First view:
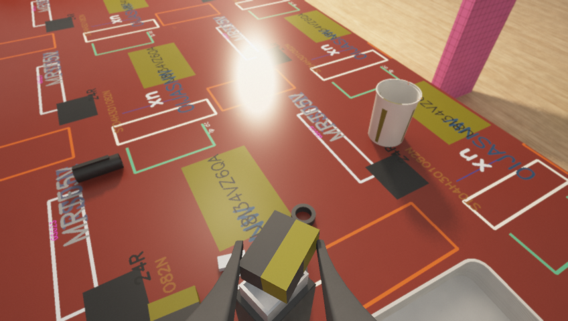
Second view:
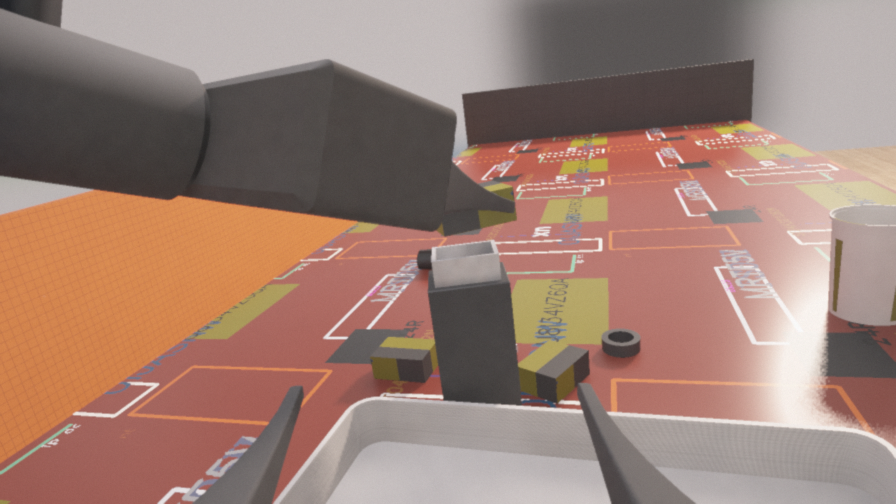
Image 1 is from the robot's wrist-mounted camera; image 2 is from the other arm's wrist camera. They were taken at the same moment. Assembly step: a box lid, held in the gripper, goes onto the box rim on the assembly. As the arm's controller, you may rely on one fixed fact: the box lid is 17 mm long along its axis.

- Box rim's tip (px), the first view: (274, 279)
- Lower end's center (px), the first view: (281, 261)
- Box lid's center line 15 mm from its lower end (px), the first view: (280, 248)
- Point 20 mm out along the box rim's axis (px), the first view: (273, 263)
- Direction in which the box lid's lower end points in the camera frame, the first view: [0.03, 0.69, 0.72]
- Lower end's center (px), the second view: (472, 223)
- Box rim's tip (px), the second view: (464, 250)
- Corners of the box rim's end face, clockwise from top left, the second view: (431, 247), (494, 239), (498, 253), (431, 261)
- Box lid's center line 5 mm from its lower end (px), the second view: (470, 213)
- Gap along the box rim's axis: 13.5 mm
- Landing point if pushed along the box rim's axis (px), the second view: (475, 249)
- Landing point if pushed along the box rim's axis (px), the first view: (281, 272)

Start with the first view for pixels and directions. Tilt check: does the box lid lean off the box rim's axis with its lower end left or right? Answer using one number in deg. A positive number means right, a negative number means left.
2.4

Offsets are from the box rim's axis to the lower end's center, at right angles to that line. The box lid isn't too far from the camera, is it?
Yes, it is.

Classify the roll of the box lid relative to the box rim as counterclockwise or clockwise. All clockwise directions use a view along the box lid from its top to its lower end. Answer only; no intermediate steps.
Counterclockwise

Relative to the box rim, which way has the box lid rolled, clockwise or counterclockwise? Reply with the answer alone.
Counterclockwise

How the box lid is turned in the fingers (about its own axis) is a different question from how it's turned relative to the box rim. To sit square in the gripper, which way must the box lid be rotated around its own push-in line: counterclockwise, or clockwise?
It must be rotated counterclockwise, by 29.8 degrees.

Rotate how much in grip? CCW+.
+29.8°

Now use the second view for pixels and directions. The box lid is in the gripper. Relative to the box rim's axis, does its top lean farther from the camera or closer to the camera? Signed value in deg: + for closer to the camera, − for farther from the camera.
-1.4

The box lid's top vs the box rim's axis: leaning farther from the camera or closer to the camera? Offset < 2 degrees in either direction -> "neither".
neither
